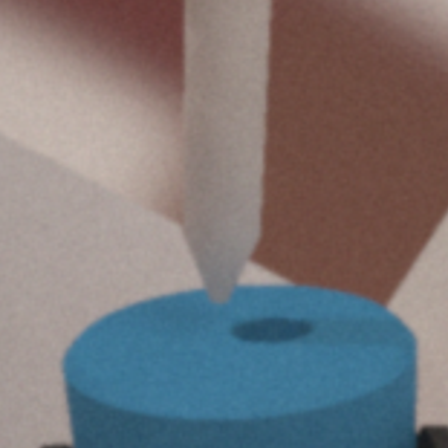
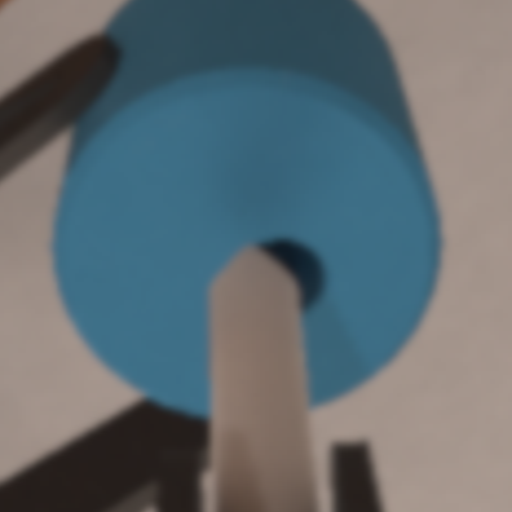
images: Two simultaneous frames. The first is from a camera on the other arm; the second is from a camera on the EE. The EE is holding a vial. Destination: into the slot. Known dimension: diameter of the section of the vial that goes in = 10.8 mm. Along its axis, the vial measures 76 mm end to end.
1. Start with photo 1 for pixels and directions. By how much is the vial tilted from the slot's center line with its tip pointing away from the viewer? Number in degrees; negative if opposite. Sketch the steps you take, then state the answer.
If it were straight, the vial would be seen about 72° from end-on
It's seen about 69° from end-on
Its back end leans 72 - 69 = 3° toward the viewer, so its tip points away from the viewer
So: 3

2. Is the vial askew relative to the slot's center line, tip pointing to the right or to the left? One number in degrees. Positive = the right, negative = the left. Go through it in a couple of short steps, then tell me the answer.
Tip at (219,299)
30 mm back along its center line: (225,86)
If it were straight, that would be at (205,84)
The difference has a component of 20.1 px to the right
At about 7.53 px/mm, that's 20.1 / 7.53 = 2.7 mm
Its back end leans asin(2.7 / 30) = 5° that way, so its tip points to the left
So: -5

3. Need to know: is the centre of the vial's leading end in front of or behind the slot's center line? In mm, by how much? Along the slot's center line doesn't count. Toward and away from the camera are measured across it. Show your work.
Photo 1: tip at (219,299), slot at (271,327)
Photo 2: tip at (250,254), slot at (281,279)
Let g be the gap along the axis, d the offset away from photo 1's camera, and s the offset to the right in photo 1
s ≈ -7.4 mm
In photo 1 it looks 4.5 mm out along the axis: 0.94 g + 0.34 d + 0.01 s = 4.5
In photo 2 it looks -3.6 mm across the axis (right is positive): 0.84 d + 0.54 s = -3.6
Solving: g = 4.7 mm, d = 0.5 mm
So: Behind, 0.5 mm

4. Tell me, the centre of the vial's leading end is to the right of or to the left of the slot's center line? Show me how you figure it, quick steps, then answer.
Tip at (219,299), slot at (271,327)
Gap along the axis ≈ 4.7 mm
Pushed straight in, it lands at (221,329)
Its miss has a component of 50.0 px to the left
Scale that way ≈ 6.79 px/mm
Offset = 50.0 / 6.79 = 7.4 mm
So: Left
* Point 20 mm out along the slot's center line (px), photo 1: (265,192)
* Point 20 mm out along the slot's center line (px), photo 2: (287,356)
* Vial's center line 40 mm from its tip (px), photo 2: (263,456)
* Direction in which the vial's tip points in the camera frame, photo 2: [-0.03, -0.61, 0.79]
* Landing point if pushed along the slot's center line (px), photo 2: (249,238)

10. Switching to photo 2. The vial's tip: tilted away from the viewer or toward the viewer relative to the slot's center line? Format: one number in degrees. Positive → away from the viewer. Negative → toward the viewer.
-6
